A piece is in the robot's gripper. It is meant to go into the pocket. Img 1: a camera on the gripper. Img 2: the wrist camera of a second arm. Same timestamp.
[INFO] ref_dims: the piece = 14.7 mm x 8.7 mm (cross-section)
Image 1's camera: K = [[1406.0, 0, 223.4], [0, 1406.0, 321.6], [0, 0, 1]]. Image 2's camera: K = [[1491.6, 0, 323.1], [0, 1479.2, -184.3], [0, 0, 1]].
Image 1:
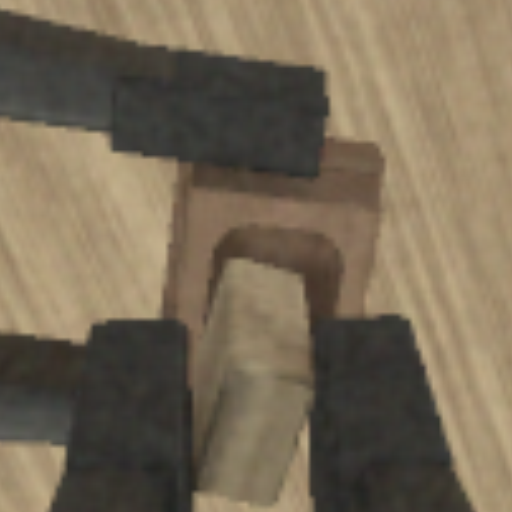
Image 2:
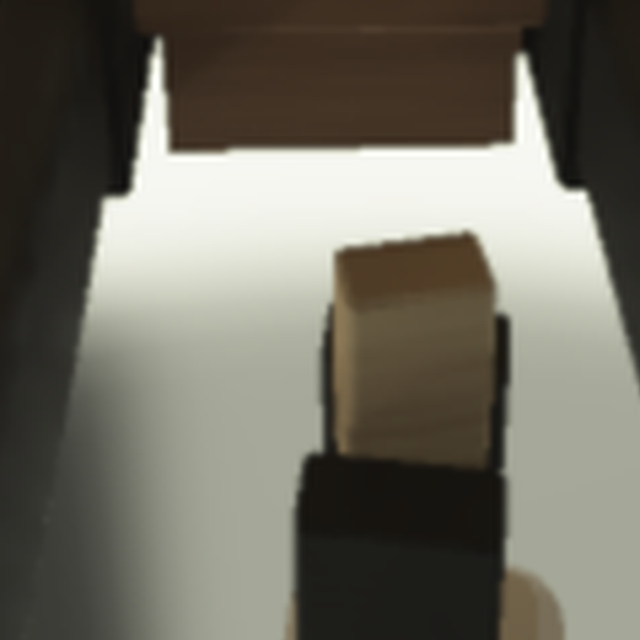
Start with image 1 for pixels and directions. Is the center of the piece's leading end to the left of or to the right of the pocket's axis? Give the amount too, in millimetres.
left, 2.9 mm
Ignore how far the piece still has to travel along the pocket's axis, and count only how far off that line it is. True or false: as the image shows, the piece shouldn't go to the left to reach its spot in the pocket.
True
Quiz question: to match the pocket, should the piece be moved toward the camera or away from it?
Away from it
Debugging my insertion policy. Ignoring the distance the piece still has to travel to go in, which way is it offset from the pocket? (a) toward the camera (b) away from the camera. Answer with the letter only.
a
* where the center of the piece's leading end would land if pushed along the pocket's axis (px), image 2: (418, 98)
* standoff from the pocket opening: 20.2 mm
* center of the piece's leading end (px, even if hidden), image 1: (247, 323)
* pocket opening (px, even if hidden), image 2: (337, 70)
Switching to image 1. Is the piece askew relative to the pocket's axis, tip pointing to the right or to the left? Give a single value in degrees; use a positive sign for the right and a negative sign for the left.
0
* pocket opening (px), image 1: (270, 310)
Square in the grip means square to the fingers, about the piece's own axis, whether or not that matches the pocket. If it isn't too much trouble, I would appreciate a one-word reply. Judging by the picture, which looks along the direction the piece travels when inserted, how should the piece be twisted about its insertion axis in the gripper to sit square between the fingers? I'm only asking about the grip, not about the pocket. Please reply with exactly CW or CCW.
CCW
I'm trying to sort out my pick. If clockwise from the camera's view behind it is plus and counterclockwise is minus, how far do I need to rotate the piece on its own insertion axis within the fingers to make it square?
-17°
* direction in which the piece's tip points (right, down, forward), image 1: [-0.01, -0.42, 0.91]
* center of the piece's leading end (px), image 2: (414, 264)
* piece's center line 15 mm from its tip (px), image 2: (411, 374)
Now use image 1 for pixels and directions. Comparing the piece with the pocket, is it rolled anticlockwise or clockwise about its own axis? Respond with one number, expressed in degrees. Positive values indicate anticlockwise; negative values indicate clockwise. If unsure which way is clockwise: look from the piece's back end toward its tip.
-9
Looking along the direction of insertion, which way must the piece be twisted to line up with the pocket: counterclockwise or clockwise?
counterclockwise
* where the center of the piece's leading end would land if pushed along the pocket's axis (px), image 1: (243, 254)
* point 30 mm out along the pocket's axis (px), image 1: (281, 427)
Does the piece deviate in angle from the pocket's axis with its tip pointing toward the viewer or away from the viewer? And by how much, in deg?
0°
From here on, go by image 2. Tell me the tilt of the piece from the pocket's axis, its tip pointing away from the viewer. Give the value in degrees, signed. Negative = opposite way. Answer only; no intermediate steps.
0
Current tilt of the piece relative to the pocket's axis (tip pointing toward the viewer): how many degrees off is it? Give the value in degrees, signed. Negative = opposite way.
0
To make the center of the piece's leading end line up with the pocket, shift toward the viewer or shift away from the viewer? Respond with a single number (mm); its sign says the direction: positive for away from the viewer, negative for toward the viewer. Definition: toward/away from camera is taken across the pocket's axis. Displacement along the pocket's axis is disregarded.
4.0
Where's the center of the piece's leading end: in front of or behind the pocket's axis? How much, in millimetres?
in front, 4.0 mm
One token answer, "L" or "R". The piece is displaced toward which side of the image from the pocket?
R
